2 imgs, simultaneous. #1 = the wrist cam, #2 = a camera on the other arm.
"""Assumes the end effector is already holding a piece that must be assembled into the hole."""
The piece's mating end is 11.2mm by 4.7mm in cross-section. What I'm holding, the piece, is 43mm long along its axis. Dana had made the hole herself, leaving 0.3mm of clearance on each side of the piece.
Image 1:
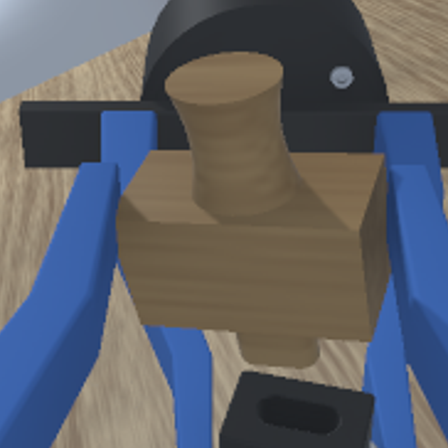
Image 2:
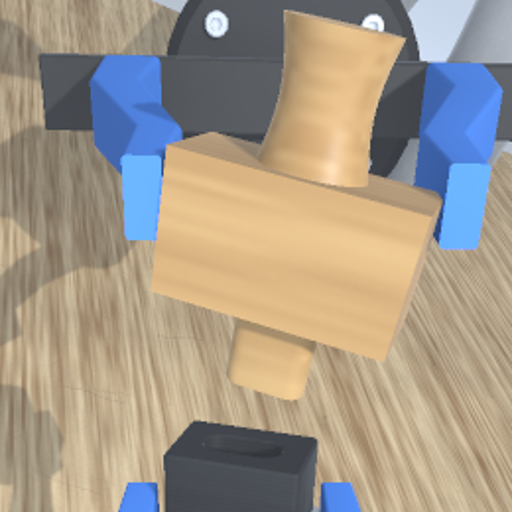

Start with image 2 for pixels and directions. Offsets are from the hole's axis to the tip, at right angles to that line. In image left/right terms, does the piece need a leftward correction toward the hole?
Yes

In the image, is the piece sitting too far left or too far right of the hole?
Right

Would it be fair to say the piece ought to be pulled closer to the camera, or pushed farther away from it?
pushed

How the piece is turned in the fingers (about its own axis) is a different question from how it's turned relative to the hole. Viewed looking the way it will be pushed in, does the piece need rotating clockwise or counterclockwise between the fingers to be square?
counterclockwise

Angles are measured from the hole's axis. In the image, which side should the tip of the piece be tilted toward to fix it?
Right

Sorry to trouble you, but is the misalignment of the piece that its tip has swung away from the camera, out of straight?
Yes

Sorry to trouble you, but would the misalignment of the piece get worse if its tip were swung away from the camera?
Yes
